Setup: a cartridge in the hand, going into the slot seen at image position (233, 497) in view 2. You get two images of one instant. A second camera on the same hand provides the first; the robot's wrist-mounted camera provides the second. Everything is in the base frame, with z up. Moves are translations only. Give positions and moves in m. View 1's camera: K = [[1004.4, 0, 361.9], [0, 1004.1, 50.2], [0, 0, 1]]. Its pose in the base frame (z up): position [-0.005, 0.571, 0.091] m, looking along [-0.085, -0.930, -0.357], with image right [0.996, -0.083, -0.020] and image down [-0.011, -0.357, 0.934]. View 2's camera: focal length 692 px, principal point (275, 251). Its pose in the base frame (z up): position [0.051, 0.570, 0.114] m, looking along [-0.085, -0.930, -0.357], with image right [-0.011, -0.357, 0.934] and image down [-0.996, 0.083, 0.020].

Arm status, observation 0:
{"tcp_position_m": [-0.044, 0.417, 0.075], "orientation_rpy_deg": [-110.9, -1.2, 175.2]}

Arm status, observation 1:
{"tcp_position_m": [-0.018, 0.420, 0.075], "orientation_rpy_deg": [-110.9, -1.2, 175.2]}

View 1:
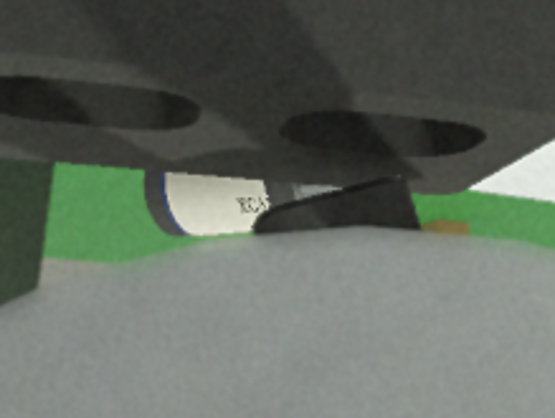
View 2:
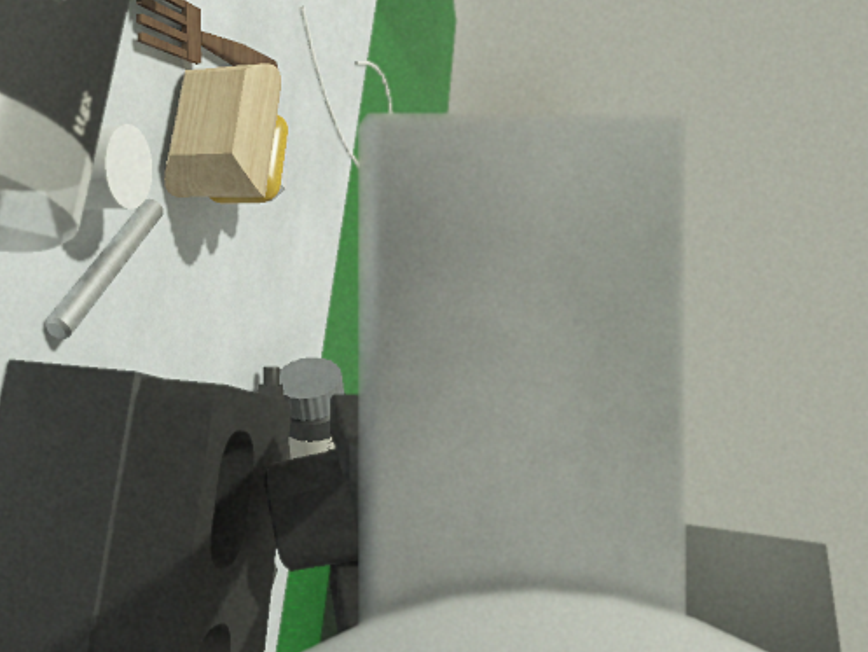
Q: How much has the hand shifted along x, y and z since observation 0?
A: [0.026, 0.003, 0.000]
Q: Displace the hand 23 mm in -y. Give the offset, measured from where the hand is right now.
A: [0.000, -0.023, 0.000]
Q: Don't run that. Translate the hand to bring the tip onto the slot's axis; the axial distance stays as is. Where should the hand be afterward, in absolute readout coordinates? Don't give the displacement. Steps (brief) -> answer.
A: Now at [-0.018, 0.420, 0.075]
Move by [0.009, 0.012, 0.000]
x: -0.018 + 0.009 = -0.009
y: 0.420 + 0.012 = 0.432
z: 0.075 + 0.000 = 0.075
So: [-0.009, 0.432, 0.075]
